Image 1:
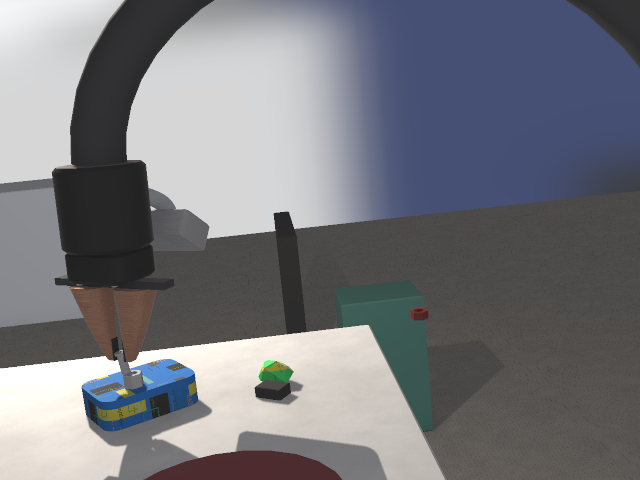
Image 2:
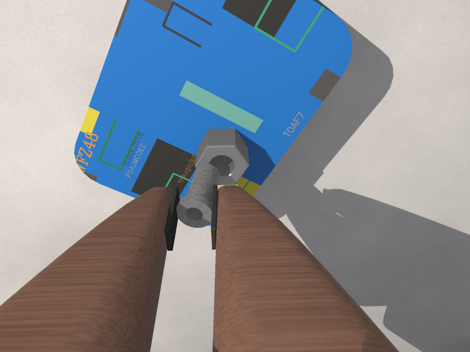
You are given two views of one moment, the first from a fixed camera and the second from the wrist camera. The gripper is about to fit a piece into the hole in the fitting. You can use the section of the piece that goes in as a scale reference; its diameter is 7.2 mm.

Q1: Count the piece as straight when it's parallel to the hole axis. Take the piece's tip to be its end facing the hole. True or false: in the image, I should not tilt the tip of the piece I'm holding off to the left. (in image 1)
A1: False
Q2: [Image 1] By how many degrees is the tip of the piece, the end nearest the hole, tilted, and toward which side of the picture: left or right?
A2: 7.0° to the right
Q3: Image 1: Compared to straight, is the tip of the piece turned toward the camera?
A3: Yes
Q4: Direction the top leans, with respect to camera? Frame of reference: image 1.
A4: Away from the camera.
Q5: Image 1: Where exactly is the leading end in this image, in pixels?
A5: (126, 372)
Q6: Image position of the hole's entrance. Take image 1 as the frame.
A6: (132, 373)
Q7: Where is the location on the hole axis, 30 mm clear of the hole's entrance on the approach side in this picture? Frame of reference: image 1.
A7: (126, 337)
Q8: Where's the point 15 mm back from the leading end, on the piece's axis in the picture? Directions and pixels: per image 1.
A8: (121, 355)
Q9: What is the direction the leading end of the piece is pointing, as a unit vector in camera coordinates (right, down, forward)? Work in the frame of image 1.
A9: [0.23, 0.96, 0.16]
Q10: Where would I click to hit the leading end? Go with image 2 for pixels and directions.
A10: (207, 173)
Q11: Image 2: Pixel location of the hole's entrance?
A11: (222, 166)
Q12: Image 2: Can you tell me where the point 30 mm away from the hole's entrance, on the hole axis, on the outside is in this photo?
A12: (219, 238)
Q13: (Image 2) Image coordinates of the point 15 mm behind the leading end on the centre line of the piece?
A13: (196, 206)
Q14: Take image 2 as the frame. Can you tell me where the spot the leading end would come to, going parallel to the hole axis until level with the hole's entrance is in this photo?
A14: (207, 172)
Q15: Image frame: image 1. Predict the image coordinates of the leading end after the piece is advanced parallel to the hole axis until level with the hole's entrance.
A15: (126, 373)
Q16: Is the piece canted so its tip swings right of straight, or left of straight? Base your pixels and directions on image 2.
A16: Right
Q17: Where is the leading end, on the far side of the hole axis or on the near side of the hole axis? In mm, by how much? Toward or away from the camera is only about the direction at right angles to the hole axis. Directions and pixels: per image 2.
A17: Far side, 2.4 mm
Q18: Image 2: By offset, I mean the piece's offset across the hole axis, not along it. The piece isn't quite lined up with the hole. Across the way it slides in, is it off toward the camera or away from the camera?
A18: away
